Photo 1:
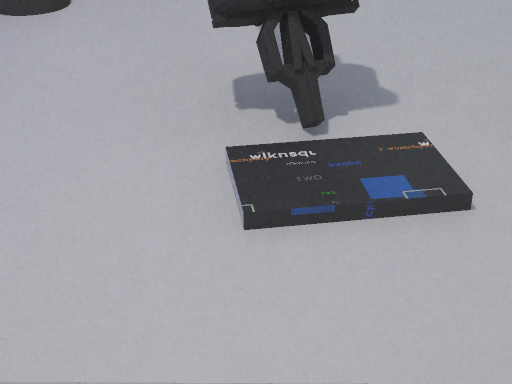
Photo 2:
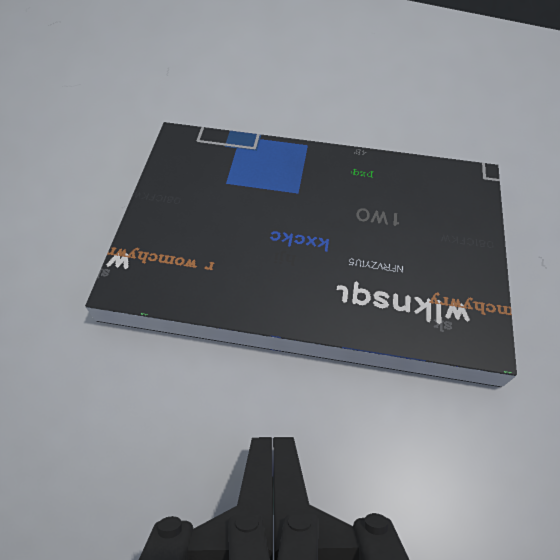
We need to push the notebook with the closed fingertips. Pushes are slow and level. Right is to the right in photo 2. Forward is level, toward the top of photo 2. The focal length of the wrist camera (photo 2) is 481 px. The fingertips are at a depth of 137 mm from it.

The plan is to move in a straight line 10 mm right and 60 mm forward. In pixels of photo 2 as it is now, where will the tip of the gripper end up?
(303, 283)

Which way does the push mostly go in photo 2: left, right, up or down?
up

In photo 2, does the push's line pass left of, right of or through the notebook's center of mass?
Through it

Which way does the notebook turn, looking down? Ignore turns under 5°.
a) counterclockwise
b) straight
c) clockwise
b

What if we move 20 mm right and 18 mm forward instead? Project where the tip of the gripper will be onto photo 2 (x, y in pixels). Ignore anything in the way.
(339, 403)

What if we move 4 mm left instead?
(257, 464)

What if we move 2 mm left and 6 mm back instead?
(266, 488)

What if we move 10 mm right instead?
(309, 464)
